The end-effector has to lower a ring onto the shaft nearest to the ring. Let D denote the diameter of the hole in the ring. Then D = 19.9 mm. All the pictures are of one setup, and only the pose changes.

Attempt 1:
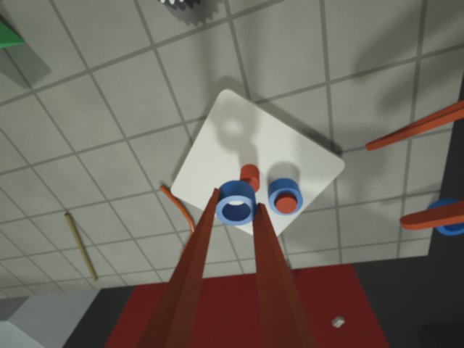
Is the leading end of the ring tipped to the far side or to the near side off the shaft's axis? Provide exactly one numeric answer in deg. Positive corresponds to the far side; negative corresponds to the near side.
-6
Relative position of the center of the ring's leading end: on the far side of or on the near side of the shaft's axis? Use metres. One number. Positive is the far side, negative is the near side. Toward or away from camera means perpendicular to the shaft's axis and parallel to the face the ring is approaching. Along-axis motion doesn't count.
0.0009
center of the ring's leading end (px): (235,195)

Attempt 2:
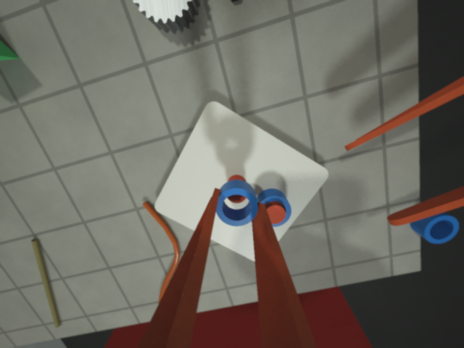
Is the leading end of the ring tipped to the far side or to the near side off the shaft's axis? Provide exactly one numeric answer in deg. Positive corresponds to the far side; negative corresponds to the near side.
0
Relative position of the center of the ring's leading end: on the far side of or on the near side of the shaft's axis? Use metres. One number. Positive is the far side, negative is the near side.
0.0000
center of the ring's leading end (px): (236,197)
